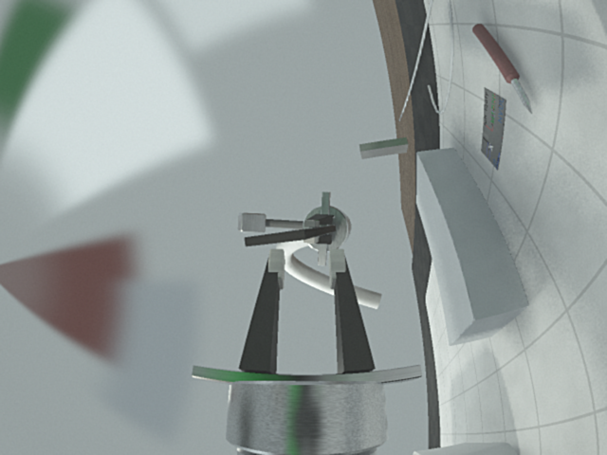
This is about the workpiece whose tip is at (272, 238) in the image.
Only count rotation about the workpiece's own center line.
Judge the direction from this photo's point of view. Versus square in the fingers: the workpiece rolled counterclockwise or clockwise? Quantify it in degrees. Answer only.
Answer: Counterclockwise, 11.6°
